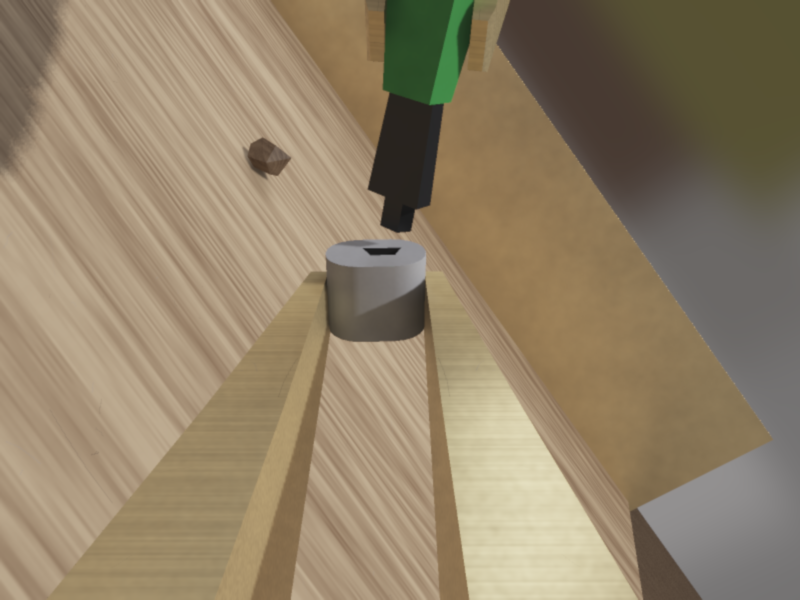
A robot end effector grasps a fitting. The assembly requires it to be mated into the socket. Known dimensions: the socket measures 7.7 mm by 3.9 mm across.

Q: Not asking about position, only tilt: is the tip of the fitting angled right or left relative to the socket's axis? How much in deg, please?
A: 10° left
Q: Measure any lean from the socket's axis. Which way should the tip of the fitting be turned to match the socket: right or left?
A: Right
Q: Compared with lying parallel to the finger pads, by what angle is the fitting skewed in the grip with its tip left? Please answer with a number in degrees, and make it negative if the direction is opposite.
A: +6
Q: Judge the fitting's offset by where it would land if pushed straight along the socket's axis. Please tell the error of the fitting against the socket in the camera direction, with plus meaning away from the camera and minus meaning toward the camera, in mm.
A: +3.5 mm
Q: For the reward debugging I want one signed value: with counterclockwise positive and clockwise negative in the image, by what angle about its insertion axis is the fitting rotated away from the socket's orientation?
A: -38°
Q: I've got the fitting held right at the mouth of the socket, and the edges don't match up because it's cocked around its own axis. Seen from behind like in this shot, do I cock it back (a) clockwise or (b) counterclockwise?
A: b
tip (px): (393, 227)
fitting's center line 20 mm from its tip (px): (411, 127)
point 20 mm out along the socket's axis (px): (381, 149)
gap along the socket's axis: 3.6 mm
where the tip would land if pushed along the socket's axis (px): (393, 244)
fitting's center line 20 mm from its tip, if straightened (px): (392, 125)
